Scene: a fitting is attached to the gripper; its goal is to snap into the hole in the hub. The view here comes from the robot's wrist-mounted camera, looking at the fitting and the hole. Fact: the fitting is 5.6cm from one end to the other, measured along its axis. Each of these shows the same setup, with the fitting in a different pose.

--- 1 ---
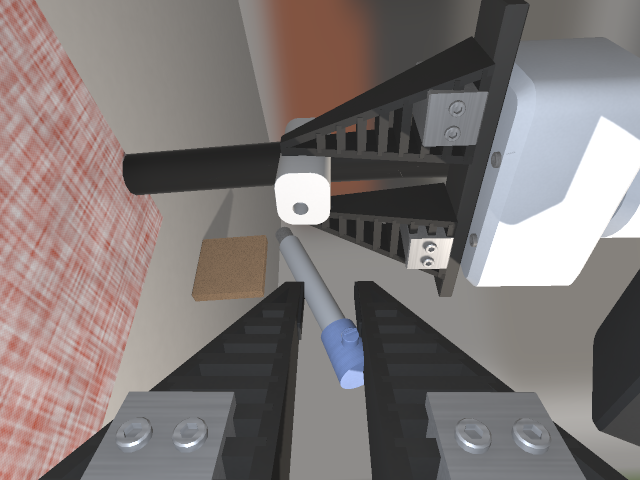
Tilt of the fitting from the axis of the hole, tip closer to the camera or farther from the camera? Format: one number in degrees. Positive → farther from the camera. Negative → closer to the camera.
+5
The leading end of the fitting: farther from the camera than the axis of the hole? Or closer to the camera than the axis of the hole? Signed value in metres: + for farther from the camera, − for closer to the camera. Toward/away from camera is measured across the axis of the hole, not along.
-0.001
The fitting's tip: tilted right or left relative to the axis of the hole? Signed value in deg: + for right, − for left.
-24
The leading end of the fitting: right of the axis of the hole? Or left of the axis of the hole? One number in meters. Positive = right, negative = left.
-0.005
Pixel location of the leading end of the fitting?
(282, 233)
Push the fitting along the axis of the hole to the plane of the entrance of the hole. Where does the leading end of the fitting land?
(286, 205)

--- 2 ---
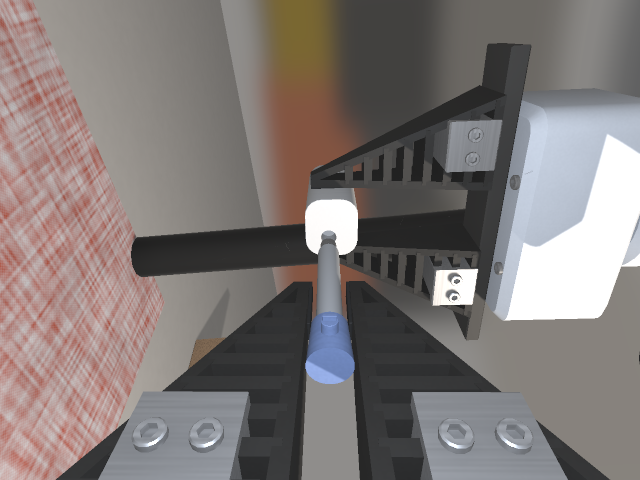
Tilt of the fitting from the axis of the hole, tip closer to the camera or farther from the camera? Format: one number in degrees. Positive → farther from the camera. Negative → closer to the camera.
0
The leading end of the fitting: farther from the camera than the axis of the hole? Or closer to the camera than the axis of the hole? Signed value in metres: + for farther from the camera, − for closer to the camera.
-0.003
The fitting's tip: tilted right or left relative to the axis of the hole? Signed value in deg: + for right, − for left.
0
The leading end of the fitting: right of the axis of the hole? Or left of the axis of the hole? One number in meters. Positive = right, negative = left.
0.000
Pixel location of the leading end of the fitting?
(328, 244)
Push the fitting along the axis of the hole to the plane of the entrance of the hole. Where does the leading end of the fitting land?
(328, 230)

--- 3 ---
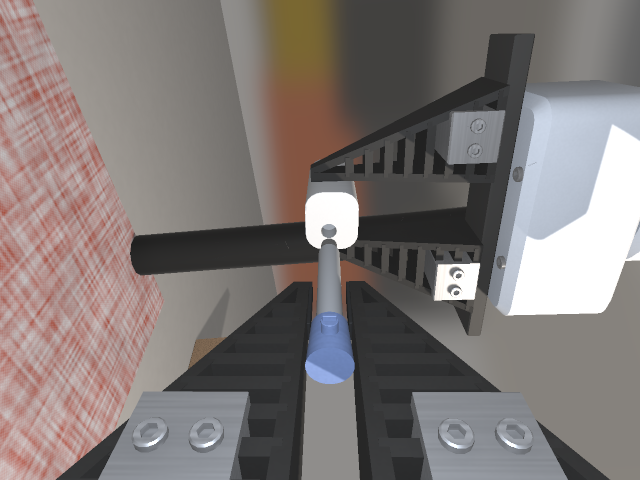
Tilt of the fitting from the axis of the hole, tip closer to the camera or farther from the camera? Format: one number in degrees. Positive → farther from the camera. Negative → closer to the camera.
0
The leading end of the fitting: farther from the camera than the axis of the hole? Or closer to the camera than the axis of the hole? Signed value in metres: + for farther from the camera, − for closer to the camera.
0.000
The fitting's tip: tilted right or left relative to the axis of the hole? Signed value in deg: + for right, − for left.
0
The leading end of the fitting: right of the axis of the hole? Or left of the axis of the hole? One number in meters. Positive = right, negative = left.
0.000
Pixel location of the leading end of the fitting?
(329, 245)
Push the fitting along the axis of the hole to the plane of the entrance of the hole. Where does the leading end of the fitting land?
(328, 231)

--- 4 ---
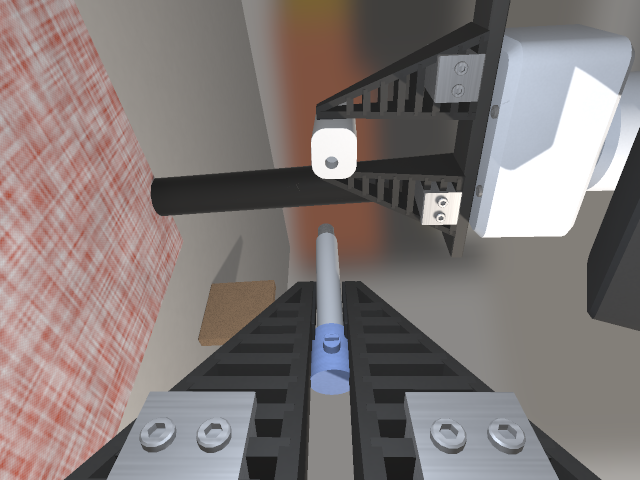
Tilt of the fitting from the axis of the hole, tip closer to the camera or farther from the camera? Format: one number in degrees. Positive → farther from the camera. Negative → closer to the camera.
-5
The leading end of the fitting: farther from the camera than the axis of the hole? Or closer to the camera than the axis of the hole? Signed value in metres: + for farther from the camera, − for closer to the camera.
+0.003
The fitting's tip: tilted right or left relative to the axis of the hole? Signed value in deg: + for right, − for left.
-4
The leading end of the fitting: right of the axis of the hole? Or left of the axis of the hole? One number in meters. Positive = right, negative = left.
-0.001
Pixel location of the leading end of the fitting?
(325, 229)
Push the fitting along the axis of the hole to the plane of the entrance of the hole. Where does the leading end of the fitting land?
(329, 169)

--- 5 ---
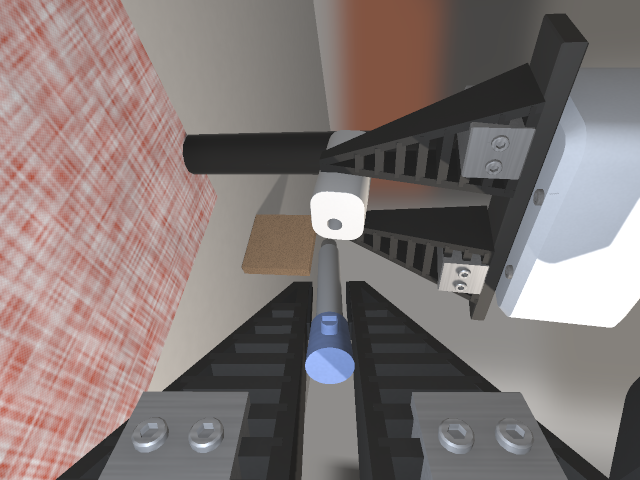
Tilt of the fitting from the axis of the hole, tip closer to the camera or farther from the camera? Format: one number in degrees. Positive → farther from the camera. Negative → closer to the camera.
+19
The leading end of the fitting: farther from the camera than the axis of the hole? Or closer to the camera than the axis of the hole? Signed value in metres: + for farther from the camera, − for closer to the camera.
-0.002
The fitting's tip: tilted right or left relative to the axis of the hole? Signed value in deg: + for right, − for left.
-6
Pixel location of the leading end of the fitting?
(329, 245)
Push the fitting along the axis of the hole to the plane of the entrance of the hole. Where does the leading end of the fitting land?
(334, 221)

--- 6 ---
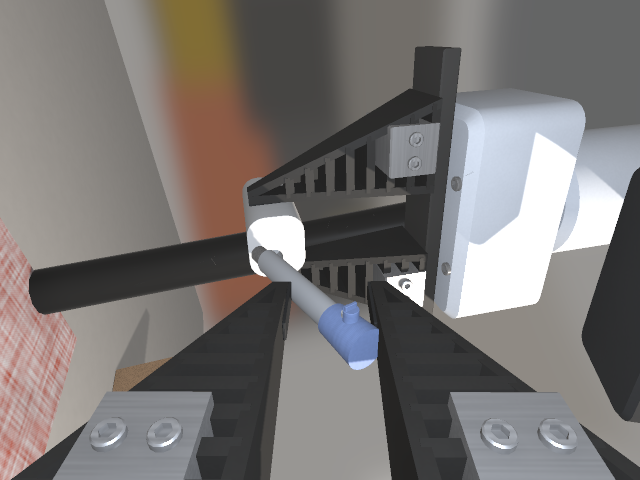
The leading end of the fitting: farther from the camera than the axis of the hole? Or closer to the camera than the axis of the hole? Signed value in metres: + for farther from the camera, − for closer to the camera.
-0.004
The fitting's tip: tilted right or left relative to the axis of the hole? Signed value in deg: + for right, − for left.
-22
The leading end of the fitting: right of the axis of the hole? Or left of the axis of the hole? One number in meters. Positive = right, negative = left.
-0.005
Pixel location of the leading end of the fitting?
(258, 253)
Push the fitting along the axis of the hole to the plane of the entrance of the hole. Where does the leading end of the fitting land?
(257, 250)

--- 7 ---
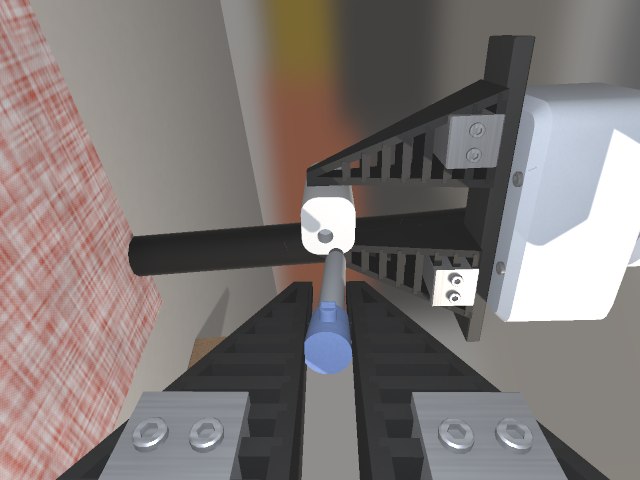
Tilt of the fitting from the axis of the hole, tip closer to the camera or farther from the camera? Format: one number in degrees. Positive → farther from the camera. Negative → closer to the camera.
+8
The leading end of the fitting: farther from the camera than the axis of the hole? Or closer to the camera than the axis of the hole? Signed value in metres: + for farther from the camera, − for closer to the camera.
+0.003
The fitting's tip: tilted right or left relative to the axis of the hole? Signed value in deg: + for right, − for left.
+3
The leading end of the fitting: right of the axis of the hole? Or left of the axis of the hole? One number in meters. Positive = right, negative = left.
+0.004
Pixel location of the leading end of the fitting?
(336, 254)
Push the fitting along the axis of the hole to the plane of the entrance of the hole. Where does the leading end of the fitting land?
(335, 243)

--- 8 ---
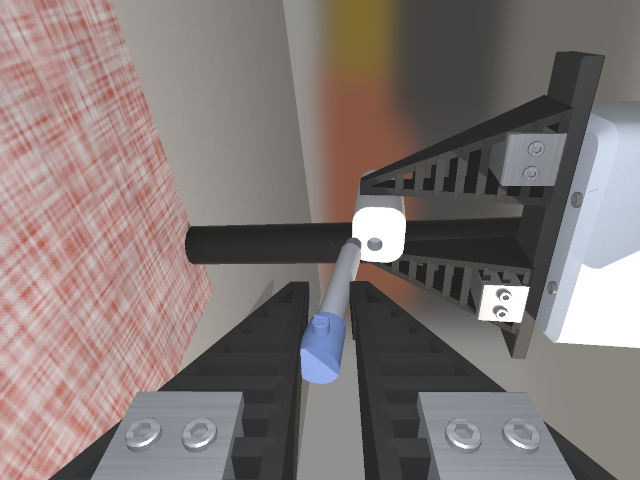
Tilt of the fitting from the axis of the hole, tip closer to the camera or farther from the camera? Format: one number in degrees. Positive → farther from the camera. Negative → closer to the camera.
-1
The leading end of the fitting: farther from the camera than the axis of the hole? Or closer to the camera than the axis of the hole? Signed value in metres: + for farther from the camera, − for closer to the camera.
-0.006
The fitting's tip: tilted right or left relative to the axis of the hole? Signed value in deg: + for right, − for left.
+5
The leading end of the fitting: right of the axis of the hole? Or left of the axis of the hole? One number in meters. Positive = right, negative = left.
-0.007
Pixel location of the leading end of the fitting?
(353, 244)
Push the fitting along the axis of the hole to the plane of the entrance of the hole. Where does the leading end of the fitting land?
(356, 228)
